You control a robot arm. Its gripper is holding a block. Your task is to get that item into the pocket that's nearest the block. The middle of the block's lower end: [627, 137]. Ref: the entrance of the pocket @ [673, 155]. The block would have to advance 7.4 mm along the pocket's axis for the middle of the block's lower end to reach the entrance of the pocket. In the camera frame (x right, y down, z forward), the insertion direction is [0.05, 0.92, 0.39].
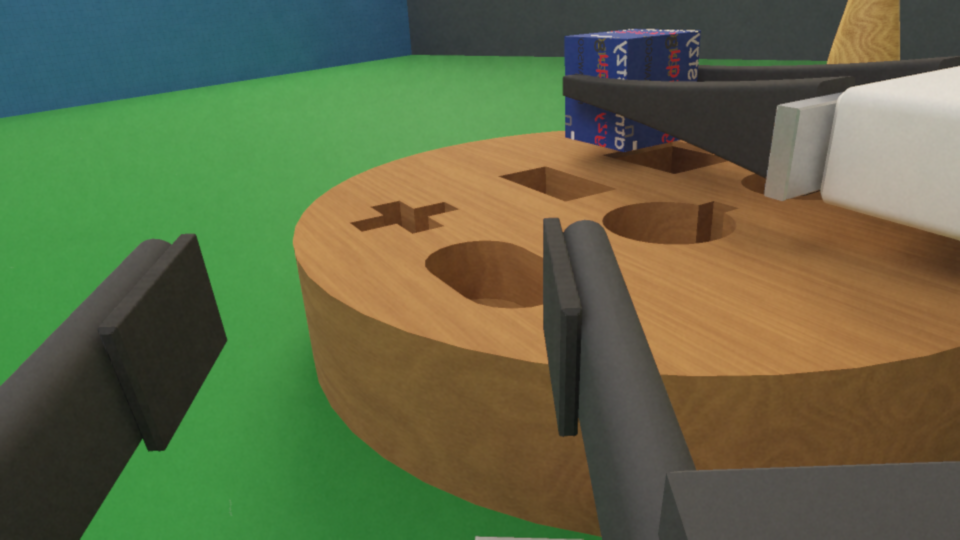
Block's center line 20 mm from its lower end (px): [629, 87]
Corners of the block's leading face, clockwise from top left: [564, 137], [630, 125], [692, 137], [624, 152]
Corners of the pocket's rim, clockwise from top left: [608, 155], [672, 141], [741, 155], [674, 172]
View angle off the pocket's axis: 76°
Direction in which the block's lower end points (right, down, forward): [0.05, 0.92, 0.39]
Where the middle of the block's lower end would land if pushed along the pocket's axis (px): [626, 155]
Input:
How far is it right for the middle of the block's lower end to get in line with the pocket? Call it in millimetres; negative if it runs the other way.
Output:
18.5
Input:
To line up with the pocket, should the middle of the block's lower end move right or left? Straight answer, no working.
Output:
Right
